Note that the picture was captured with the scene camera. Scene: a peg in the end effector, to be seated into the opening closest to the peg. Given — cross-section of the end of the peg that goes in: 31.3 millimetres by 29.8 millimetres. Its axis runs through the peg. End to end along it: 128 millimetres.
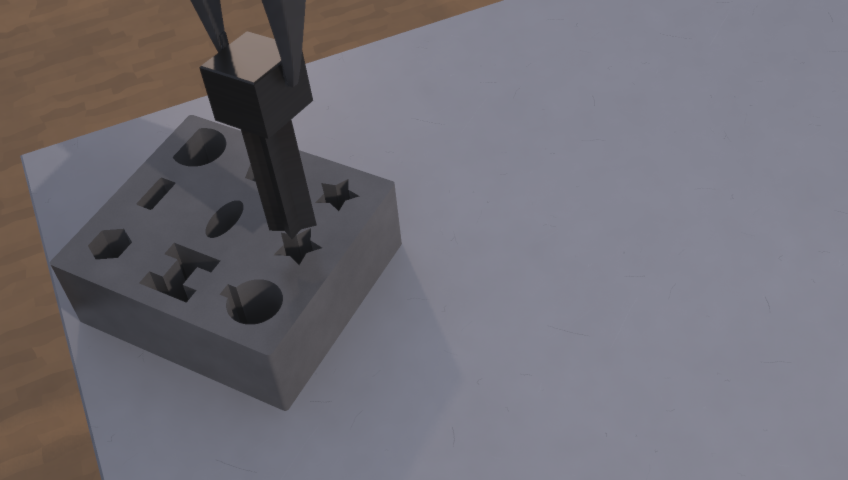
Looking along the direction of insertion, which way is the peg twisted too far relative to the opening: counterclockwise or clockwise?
clockwise
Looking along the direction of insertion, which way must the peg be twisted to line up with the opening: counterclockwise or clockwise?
counterclockwise
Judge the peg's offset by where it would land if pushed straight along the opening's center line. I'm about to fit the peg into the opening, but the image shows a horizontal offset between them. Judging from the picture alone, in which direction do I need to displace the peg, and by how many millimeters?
Left, 1 mm.
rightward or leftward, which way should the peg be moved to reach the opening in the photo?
leftward
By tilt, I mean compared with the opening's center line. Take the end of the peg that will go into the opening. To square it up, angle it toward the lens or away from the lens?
Away from the lens
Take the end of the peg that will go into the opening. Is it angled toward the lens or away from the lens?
Toward the lens
